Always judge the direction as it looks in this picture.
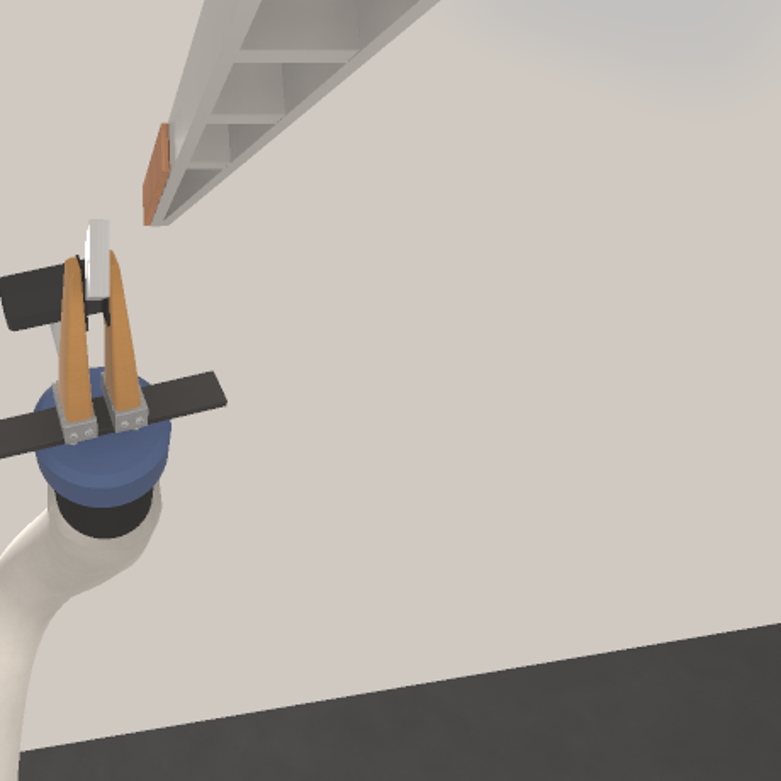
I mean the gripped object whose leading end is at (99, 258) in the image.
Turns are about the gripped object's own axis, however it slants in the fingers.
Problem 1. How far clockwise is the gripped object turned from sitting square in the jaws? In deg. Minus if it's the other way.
12
